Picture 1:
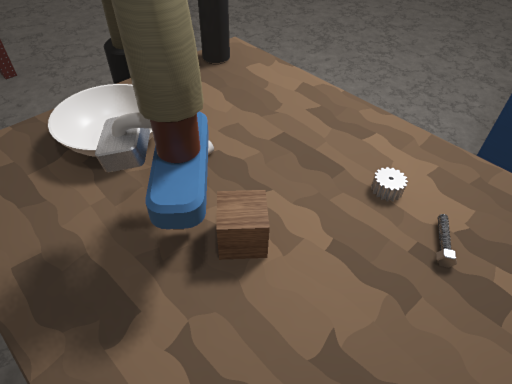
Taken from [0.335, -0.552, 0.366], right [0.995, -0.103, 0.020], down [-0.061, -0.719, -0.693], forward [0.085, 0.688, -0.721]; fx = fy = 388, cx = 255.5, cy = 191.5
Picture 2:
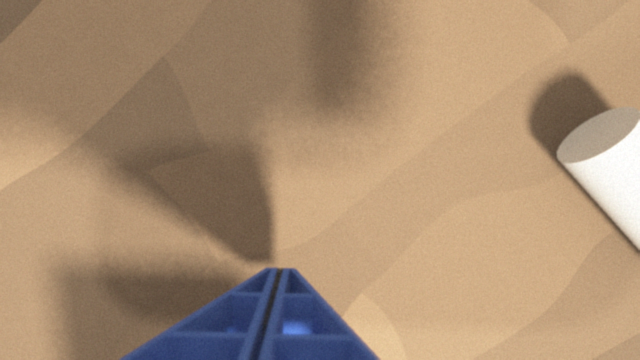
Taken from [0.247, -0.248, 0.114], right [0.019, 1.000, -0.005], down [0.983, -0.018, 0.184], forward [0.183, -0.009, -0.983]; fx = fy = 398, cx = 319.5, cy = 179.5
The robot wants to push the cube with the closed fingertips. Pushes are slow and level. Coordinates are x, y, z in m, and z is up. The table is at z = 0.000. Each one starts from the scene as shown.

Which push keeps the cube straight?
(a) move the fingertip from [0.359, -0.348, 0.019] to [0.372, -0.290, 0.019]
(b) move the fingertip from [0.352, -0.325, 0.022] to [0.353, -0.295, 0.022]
(b)

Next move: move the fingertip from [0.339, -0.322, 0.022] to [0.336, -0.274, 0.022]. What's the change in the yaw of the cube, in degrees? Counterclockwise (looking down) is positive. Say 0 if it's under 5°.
-38

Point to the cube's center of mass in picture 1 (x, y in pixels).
[242, 224]
